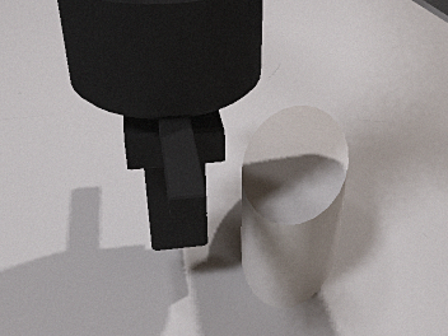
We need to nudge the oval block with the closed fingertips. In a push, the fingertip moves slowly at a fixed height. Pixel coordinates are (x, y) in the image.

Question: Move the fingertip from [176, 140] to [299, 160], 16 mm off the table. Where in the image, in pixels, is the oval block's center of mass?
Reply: [293, 197]

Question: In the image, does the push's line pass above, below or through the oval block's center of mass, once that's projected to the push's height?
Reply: Above it

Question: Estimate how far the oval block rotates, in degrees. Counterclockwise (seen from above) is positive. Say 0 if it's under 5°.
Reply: -31
